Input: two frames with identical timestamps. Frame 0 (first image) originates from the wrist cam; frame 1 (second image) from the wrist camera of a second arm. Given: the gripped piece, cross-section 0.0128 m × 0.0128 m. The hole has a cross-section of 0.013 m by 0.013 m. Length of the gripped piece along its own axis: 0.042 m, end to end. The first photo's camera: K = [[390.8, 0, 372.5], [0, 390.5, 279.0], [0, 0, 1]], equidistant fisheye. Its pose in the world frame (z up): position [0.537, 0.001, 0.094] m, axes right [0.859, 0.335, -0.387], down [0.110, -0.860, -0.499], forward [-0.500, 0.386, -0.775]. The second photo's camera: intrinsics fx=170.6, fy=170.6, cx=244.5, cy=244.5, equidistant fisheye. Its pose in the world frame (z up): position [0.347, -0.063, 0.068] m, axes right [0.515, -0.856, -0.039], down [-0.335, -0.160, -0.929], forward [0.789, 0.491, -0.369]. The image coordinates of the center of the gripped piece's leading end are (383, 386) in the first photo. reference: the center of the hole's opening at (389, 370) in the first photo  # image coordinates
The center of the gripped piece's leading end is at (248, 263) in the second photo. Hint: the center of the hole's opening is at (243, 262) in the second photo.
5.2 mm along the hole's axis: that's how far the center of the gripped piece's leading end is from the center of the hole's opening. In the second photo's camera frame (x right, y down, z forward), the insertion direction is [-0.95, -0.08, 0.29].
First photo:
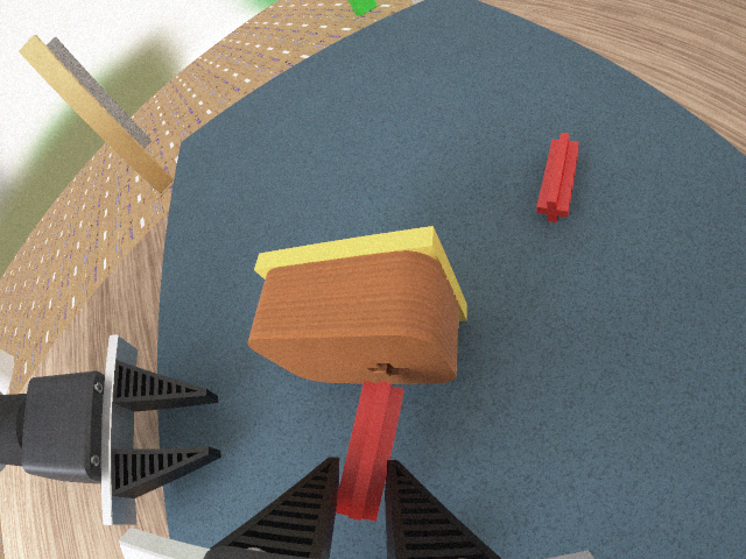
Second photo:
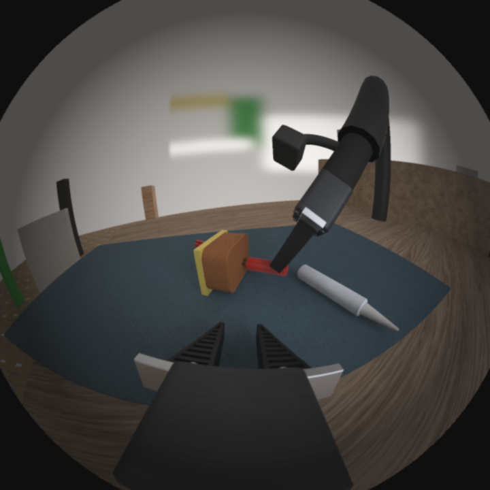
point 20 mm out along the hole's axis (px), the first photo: (382, 432)
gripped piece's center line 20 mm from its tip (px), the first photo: (370, 447)
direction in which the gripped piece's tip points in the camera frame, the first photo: [0.21, -0.87, 0.45]
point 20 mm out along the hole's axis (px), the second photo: (261, 264)
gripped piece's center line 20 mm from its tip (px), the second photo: (266, 266)
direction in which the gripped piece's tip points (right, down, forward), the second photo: [-0.92, -0.12, 0.37]
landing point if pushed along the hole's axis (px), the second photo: (243, 262)
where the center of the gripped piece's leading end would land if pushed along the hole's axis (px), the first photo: (385, 370)
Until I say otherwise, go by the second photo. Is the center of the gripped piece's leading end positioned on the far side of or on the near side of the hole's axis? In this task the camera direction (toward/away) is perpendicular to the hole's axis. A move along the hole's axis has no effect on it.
near side
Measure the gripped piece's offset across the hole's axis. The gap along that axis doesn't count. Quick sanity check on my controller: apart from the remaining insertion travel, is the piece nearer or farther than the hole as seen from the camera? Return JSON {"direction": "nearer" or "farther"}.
{"direction": "nearer"}
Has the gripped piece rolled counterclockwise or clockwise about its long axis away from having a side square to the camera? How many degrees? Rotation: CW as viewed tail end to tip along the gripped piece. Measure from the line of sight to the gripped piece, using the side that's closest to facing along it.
Unclear from this view: probably between 22° clockwise and 17° counterclockwise. I'd look again from closer, or from another side.
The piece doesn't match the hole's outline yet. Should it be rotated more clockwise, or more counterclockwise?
It should be rotated more counterclockwise.
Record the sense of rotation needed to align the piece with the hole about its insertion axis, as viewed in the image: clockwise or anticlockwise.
anticlockwise
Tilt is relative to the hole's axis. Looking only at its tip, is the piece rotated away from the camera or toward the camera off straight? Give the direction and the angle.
Away from the camera, 5°
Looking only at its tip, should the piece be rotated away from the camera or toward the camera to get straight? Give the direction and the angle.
Toward the camera, 5°
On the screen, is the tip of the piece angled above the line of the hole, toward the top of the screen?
Yes
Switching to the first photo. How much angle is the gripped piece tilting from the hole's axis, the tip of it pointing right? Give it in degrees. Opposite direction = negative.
5
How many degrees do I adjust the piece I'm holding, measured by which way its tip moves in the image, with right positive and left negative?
-5°
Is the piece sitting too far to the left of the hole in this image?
Yes
